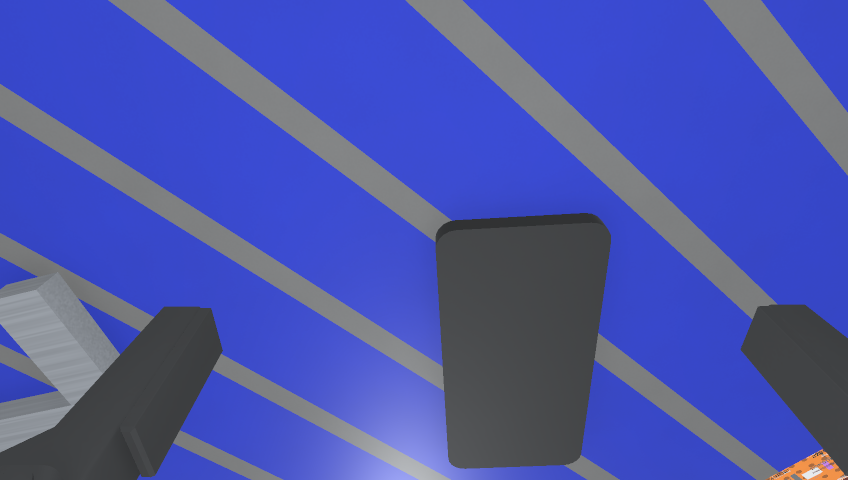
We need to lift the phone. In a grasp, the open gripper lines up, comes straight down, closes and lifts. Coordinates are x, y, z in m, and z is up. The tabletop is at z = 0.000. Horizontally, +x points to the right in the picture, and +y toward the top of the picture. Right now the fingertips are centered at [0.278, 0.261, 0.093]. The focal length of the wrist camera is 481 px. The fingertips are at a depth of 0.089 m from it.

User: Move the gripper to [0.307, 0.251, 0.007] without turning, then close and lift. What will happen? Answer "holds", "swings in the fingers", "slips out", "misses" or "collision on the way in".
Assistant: misses

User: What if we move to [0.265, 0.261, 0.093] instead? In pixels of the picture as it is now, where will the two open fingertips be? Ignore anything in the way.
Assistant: [149, 328] and [677, 327]

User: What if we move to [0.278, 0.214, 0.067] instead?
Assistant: [287, 400] and [638, 399]

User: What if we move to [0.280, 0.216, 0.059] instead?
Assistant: [300, 372] and [634, 371]

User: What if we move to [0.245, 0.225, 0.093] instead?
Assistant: [101, 455] and [542, 454]

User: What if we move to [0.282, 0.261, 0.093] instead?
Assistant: [238, 330] and [766, 329]
